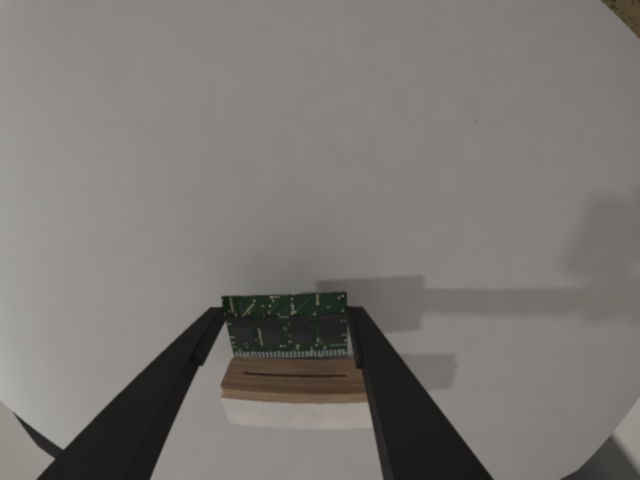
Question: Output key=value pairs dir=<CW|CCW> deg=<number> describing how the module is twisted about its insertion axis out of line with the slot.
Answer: dir=CCW deg=2

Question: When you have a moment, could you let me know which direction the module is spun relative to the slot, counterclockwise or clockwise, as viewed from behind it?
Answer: Counterclockwise

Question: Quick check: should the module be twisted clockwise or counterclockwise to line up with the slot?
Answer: clockwise

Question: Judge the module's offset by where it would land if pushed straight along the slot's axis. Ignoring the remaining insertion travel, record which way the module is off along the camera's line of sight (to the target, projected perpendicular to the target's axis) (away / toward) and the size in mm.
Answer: Toward, 7 mm

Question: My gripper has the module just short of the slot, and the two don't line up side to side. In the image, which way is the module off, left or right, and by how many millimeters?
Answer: Left, 2 mm

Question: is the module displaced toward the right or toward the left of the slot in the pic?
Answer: toward the left

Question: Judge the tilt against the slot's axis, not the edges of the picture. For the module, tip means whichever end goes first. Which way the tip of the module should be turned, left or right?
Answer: It should be turned to the left.

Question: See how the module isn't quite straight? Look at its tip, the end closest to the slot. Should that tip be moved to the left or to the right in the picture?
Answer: Left

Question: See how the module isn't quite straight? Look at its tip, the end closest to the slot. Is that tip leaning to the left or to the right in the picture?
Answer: Right
